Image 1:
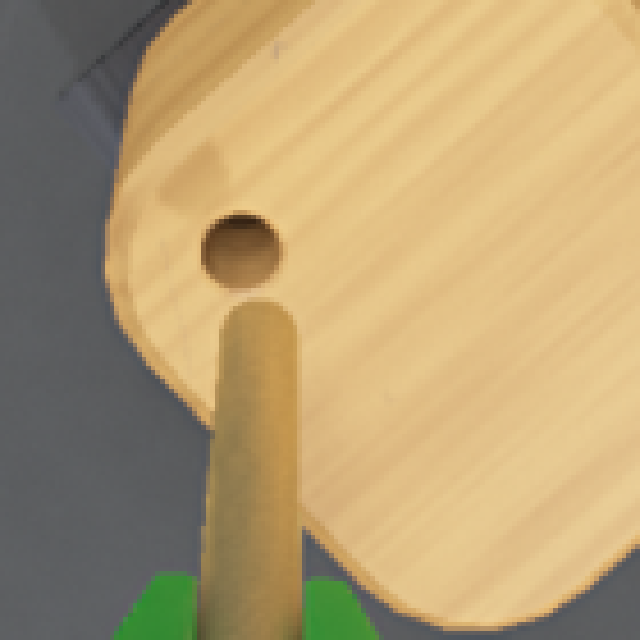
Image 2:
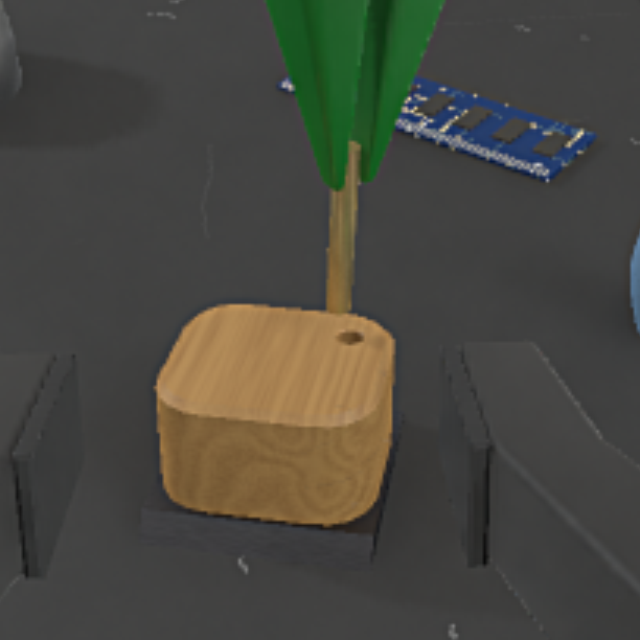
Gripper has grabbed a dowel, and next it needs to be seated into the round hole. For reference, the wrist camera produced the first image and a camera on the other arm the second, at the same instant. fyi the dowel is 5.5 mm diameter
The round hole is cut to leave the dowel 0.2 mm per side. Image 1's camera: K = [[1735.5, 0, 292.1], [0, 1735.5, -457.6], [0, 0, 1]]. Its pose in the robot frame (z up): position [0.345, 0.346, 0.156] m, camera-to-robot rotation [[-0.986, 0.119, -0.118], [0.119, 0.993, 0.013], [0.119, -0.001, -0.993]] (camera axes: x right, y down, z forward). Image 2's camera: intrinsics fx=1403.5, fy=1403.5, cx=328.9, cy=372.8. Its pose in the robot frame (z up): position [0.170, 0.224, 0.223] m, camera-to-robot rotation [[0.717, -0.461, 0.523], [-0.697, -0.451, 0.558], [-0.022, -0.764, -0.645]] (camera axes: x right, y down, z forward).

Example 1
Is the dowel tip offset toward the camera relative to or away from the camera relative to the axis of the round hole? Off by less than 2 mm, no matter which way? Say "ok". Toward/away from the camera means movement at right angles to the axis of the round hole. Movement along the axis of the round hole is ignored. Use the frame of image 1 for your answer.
away
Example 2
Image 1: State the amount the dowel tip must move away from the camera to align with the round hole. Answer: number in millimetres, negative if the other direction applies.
-2.7
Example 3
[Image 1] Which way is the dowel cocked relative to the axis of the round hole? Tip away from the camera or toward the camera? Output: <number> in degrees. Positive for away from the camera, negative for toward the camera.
3
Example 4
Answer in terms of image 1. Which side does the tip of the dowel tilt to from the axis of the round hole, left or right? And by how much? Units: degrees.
1° right
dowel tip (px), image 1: (259, 337)
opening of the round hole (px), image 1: (240, 254)
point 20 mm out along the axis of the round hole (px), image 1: (237, 415)
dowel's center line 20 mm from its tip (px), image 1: (253, 508)
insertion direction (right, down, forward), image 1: [-0.02, -0.09, 1.00]
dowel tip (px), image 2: (338, 308)
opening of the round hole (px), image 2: (350, 336)
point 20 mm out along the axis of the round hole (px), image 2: (351, 256)
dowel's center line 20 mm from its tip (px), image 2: (342, 228)
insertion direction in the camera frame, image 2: [0.00, 0.84, 0.54]
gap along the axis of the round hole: 6.4 mm
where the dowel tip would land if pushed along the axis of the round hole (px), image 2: (337, 333)
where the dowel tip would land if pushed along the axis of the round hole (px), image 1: (259, 289)
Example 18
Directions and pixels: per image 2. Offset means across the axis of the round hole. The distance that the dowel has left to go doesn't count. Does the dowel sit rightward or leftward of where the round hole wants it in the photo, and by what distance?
Leftward, 2.7 mm
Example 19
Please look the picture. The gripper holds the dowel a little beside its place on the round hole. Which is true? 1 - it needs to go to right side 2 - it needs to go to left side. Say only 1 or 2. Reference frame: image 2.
1
